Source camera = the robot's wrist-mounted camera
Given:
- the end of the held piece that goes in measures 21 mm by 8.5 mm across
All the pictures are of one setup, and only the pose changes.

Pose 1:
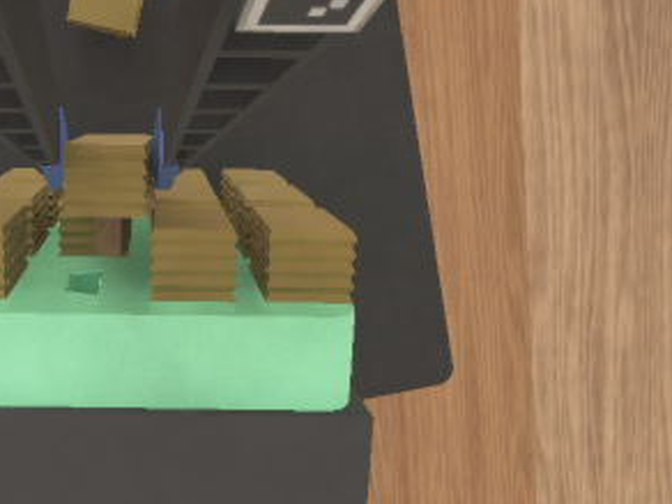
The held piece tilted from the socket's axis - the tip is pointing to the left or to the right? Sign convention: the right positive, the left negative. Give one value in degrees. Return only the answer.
0
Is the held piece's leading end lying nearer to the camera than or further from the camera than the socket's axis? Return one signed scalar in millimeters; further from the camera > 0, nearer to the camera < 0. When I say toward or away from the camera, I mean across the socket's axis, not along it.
4
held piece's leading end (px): (113, 248)
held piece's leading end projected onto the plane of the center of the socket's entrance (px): (113, 276)
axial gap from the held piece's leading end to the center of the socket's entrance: 9 mm

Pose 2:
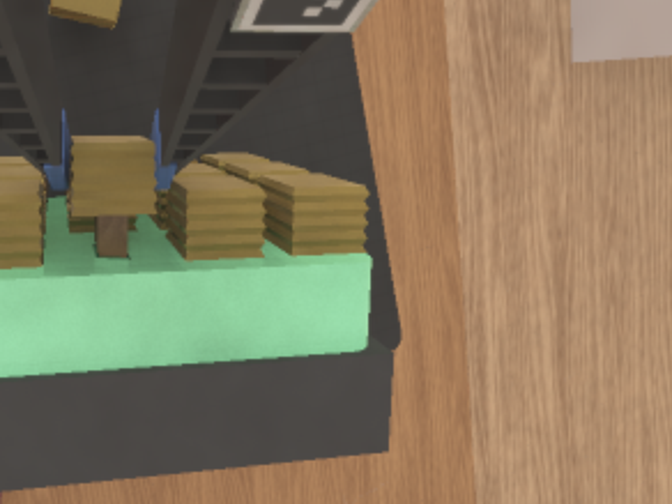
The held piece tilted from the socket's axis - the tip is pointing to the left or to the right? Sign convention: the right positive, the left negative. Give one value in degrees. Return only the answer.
0
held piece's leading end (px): (109, 249)
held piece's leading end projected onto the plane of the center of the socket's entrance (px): (109, 249)
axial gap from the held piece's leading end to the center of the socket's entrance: 0 mm

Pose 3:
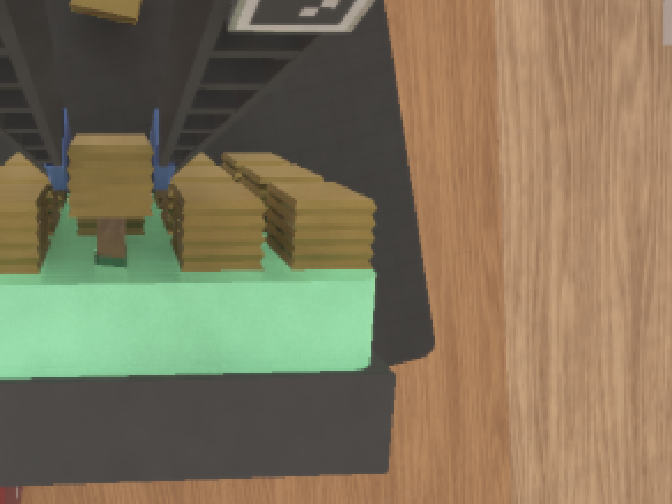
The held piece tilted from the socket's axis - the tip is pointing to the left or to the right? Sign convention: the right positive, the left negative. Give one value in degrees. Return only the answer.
0
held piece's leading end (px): (110, 248)
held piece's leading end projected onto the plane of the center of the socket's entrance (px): (110, 255)
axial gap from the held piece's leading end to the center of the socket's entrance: 2 mm

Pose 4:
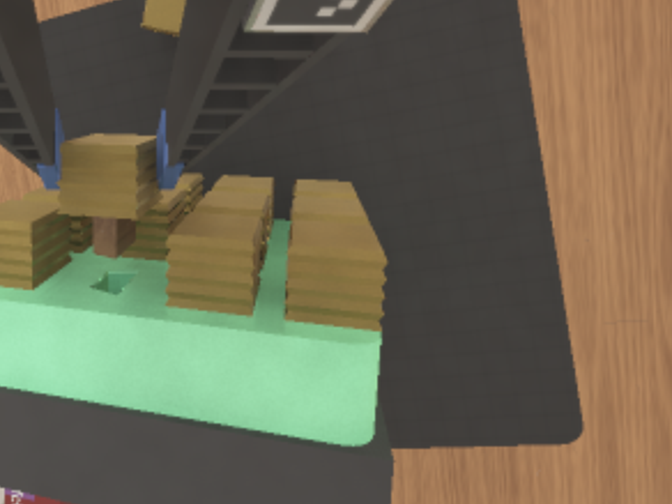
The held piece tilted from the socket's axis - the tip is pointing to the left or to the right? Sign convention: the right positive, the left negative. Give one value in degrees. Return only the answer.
0
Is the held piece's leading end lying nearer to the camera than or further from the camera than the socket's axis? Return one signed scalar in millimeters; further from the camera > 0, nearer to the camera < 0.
0
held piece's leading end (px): (114, 248)
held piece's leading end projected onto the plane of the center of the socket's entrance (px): (114, 280)
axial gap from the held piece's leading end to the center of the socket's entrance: 11 mm

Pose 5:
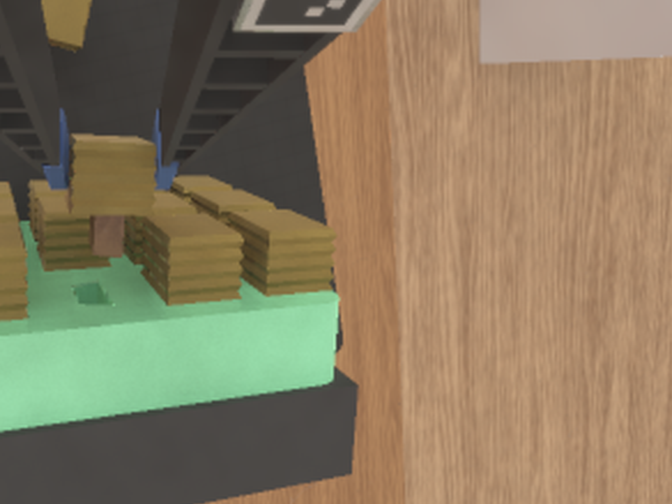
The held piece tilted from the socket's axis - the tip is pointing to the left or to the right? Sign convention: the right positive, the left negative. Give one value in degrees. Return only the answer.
-2
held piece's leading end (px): (104, 249)
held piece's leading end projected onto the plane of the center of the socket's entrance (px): (103, 293)
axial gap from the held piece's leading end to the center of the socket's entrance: 15 mm

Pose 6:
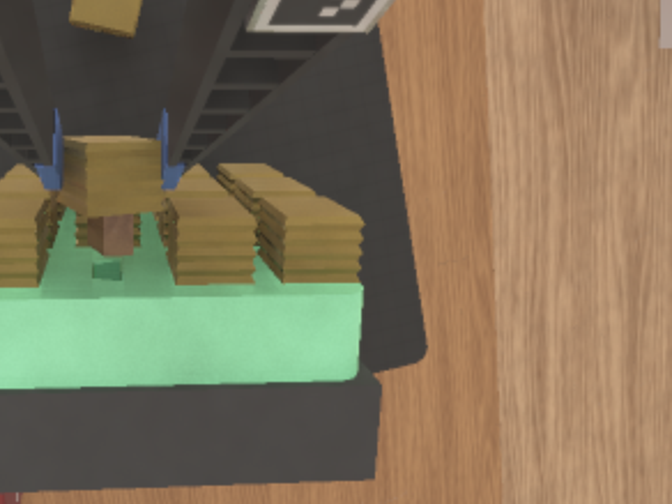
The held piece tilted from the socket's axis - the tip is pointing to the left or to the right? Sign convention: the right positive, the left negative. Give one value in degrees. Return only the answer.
0
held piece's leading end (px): (108, 249)
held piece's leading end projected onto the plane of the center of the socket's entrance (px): (108, 275)
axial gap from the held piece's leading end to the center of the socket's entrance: 9 mm

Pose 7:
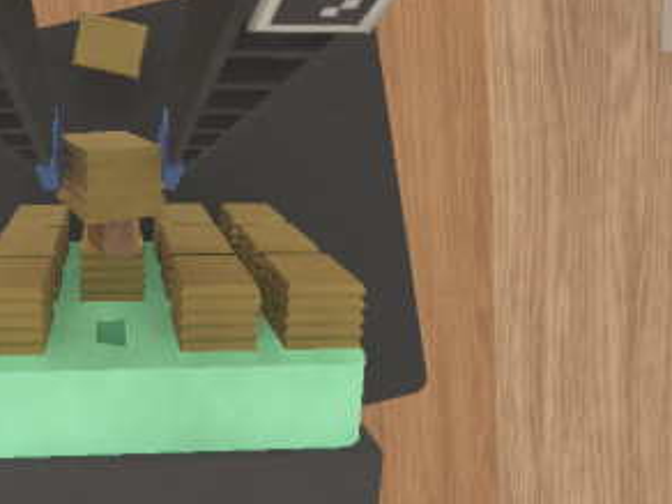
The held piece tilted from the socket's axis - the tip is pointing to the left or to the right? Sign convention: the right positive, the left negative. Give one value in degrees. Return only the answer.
0
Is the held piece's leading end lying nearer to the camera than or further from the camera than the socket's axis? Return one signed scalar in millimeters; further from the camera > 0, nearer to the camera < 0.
-2
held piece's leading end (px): (108, 247)
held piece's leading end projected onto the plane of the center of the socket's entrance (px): (108, 332)
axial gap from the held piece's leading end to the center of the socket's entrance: 30 mm

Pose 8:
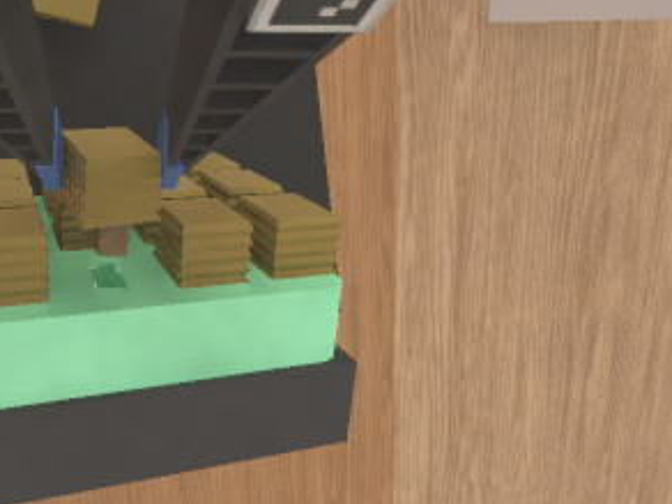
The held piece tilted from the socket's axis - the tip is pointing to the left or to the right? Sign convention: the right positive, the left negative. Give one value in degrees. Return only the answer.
-2
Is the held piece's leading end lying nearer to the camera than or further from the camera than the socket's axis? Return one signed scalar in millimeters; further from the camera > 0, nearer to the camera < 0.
-3
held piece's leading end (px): (103, 244)
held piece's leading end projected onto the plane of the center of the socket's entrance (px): (103, 278)
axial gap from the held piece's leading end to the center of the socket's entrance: 12 mm
